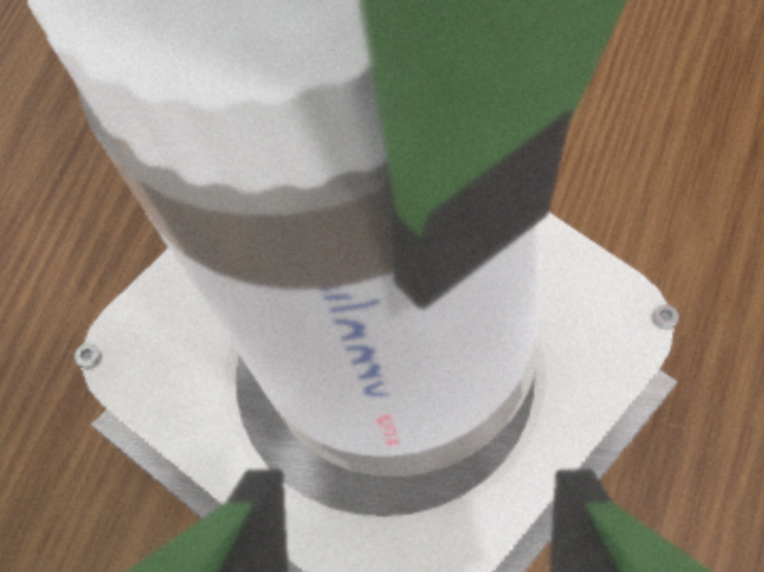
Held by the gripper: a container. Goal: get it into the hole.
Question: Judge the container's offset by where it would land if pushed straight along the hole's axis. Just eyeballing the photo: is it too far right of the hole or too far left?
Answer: It's too far right.
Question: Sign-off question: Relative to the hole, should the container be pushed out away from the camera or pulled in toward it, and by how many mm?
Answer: In toward the camera, 2.2 mm
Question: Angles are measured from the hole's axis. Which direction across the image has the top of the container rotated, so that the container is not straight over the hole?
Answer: Left
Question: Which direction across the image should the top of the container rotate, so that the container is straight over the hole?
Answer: Right
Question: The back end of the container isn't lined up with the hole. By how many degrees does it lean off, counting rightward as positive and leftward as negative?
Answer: -7°
